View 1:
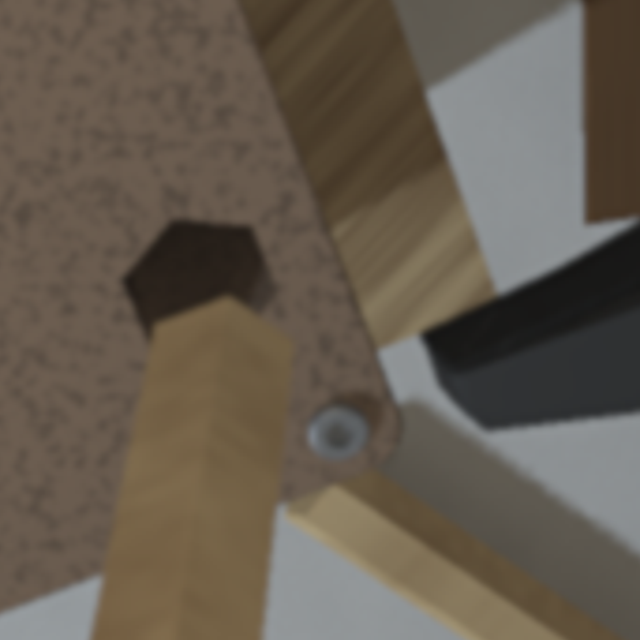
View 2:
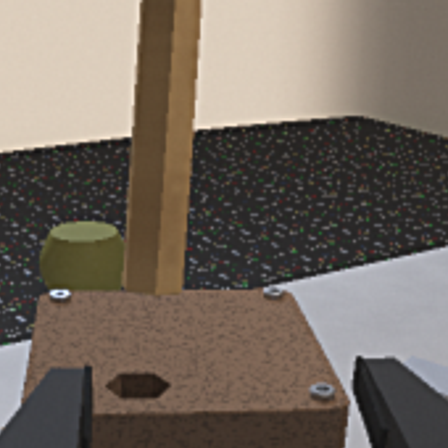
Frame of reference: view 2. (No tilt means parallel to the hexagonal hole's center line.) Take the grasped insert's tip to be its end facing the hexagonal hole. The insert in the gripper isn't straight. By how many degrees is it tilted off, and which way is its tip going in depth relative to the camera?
10.8°, tip toward the camera
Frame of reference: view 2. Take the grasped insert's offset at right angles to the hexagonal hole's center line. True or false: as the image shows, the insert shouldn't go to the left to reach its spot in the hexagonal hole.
False
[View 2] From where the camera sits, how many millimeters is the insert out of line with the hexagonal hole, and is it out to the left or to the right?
3 mm, to the right
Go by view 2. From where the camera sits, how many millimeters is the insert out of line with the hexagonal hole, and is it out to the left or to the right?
3 mm, to the right
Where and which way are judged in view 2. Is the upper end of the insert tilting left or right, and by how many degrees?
Right, 3.6 degrees
